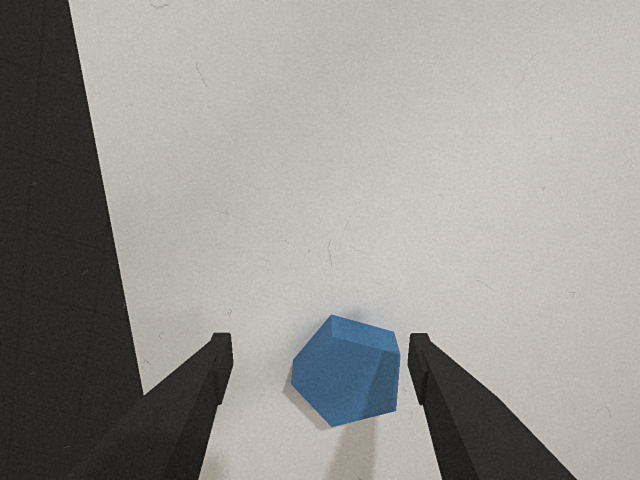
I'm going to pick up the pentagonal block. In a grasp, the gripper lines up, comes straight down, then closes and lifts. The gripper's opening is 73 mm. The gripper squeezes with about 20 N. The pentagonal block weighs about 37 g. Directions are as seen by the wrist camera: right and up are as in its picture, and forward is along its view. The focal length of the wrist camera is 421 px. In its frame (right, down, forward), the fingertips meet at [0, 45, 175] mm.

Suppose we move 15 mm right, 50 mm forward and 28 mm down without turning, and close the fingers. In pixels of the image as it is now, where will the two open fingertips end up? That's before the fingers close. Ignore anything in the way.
[280, 376] and [417, 376]

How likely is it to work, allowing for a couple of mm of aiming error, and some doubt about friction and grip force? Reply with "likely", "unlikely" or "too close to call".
likely

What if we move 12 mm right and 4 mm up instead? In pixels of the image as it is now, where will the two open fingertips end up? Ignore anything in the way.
[262, 340] and [438, 340]

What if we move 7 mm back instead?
[229, 353] and [411, 353]
